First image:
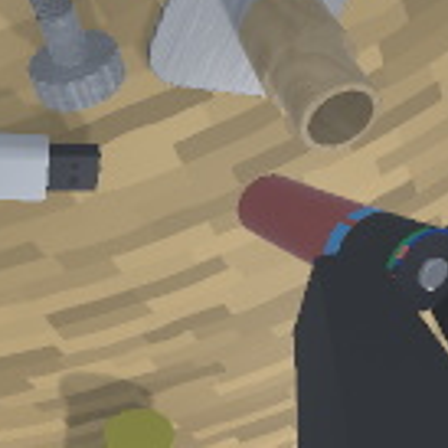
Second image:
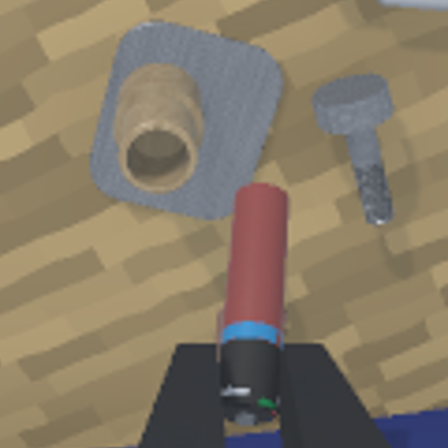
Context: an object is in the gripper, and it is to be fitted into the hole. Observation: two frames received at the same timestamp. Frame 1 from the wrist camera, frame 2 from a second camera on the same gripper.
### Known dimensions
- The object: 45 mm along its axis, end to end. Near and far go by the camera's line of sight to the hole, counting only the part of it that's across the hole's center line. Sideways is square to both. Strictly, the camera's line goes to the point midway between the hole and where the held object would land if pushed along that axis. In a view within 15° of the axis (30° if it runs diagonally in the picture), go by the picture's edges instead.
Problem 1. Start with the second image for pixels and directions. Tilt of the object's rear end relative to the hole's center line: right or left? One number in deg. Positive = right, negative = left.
-9.6
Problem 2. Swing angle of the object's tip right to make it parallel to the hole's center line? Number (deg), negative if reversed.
-9.6
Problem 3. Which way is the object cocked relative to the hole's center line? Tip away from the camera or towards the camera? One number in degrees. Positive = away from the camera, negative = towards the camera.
-29.6
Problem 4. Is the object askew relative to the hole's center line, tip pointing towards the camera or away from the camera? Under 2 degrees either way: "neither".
towards
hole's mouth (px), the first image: (341, 118)
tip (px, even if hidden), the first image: (267, 203)
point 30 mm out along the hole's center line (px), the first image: (406, 223)
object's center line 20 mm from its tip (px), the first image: (327, 231)
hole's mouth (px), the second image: (157, 158)
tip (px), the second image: (262, 197)
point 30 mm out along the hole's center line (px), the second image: (156, 224)
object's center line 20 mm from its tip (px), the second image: (255, 289)
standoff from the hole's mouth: 19 mm
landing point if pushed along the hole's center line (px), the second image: (253, 158)
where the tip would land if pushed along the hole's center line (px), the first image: (238, 134)
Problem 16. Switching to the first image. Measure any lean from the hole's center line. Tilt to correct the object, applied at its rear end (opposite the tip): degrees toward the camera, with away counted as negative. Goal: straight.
-24.3°
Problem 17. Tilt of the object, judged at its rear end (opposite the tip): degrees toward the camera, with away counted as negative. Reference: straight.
24.3°
